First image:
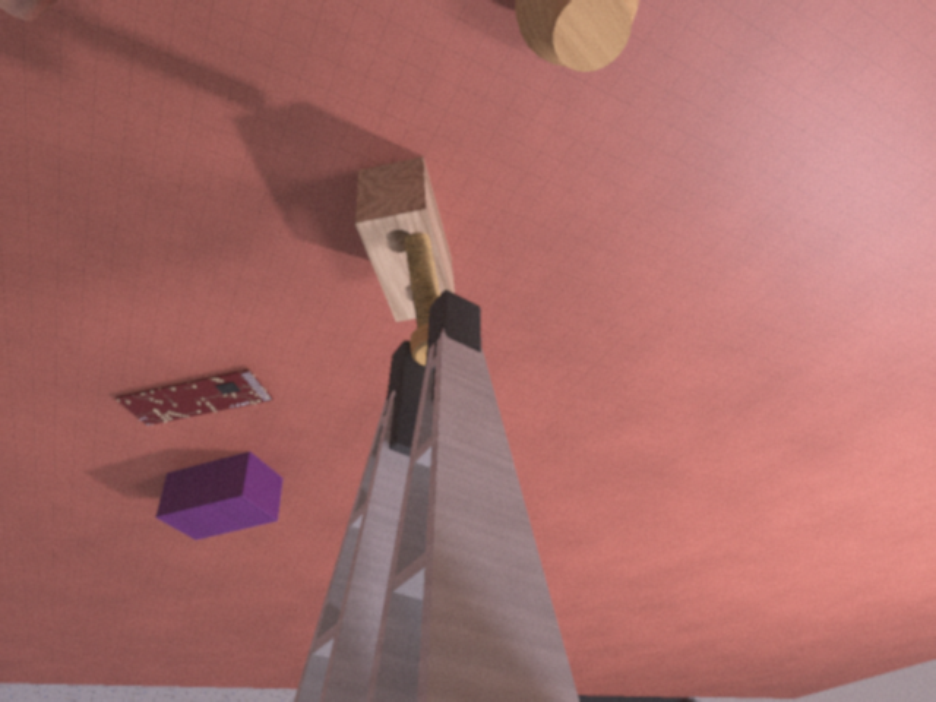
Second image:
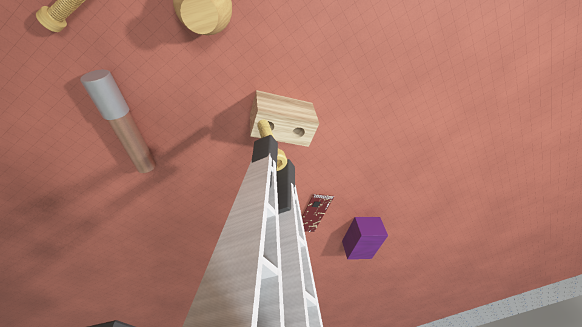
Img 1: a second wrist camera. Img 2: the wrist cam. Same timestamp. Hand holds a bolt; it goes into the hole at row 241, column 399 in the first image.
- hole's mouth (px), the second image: [267, 126]
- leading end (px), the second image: [262, 124]
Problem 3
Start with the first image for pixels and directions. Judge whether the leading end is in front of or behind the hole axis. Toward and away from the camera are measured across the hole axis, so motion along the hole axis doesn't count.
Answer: in front
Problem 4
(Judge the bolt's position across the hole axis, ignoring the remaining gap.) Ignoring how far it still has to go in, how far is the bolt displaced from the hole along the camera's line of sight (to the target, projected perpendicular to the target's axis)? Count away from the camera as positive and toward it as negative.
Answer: -7.2 mm
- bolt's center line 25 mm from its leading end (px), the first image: [428, 305]
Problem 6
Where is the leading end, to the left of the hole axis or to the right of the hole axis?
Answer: right
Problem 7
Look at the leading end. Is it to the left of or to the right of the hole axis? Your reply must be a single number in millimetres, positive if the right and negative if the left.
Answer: 5.4
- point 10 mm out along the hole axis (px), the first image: [399, 262]
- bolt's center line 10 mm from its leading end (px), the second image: [265, 132]
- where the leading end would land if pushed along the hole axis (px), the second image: [262, 117]
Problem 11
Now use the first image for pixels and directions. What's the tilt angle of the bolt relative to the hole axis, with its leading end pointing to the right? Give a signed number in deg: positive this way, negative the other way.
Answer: -5
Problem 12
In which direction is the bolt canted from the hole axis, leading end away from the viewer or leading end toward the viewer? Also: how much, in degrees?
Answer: toward, 6°
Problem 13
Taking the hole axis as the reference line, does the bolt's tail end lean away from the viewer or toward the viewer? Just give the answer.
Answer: away
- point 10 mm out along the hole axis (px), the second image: [268, 135]
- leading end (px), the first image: [416, 240]
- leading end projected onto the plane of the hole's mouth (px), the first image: [416, 222]
